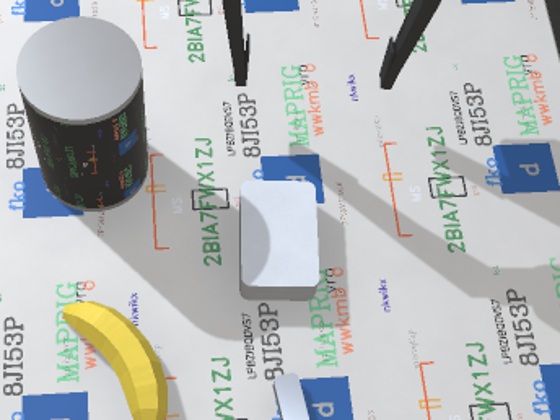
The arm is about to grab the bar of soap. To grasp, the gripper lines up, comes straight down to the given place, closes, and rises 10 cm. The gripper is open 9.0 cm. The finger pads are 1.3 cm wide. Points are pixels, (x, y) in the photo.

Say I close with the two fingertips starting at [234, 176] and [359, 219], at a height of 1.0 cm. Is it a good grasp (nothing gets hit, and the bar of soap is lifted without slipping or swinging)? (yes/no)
no
